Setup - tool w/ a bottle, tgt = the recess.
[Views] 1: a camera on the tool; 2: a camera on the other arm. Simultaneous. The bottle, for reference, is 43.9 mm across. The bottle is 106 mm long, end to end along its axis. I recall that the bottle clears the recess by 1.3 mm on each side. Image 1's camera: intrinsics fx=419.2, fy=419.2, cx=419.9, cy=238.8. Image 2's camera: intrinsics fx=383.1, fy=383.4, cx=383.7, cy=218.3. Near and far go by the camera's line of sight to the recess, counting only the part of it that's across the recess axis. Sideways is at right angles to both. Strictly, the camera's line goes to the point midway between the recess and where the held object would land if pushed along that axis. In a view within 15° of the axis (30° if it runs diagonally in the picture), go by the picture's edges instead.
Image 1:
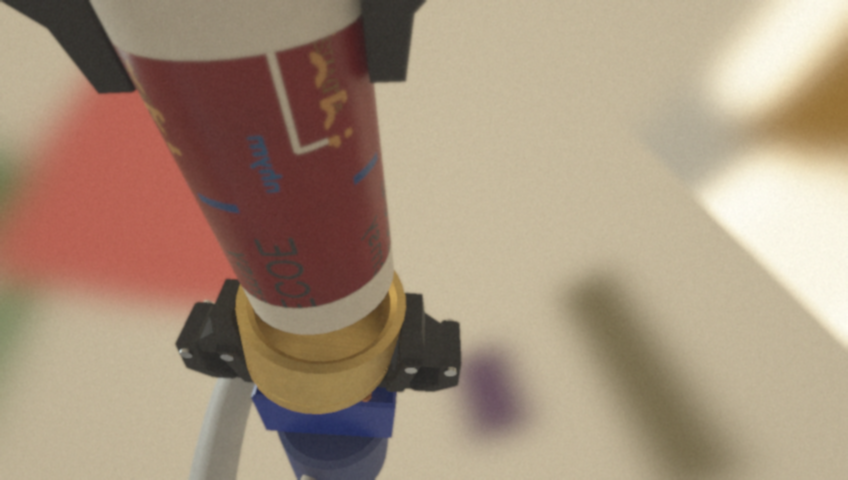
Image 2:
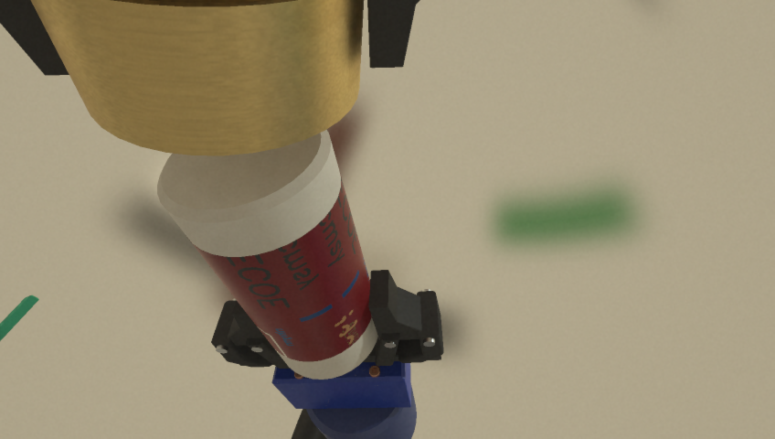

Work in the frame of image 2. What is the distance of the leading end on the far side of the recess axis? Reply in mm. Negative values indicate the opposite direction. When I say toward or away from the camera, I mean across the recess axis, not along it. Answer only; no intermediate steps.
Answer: -4
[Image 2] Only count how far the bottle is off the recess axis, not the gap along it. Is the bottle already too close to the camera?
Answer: Yes
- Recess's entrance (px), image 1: [324, 296]
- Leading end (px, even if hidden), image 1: [323, 276]
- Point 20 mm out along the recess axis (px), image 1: [327, 258]
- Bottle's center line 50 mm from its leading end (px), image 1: [281, 133]
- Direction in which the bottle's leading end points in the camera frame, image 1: [0.03, 0.70, 0.71]
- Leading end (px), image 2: [242, 151]
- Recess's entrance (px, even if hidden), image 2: [233, 78]
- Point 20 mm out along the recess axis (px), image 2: [247, 151]
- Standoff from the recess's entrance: 17 mm
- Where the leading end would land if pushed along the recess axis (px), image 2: [229, 88]
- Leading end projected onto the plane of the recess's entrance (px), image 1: [322, 306]
